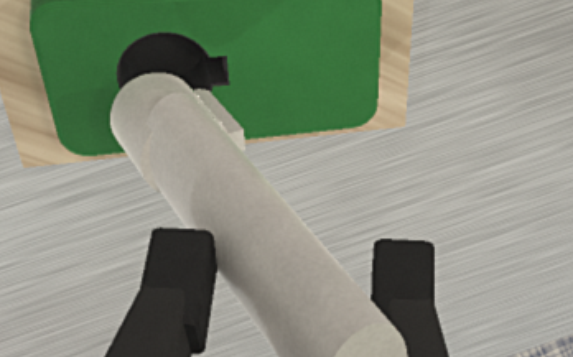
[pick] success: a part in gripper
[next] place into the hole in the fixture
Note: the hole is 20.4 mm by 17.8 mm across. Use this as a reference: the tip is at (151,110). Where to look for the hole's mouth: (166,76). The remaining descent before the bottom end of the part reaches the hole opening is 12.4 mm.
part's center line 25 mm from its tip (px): (205,179)
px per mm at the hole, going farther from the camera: 4.6
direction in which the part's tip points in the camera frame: [-0.53, -0.59, 0.61]
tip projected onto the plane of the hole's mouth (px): (147,74)
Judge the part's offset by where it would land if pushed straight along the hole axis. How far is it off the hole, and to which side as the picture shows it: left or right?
3.6 mm to the left
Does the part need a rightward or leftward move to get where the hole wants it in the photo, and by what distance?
Rightward, 3.6 mm
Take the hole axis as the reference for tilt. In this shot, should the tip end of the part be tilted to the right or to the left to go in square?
It should be tilted to the right.
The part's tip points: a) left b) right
a
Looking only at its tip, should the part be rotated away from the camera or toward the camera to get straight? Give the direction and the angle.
Toward the camera, 3°
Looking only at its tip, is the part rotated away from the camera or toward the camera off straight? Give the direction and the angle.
Away from the camera, 3°
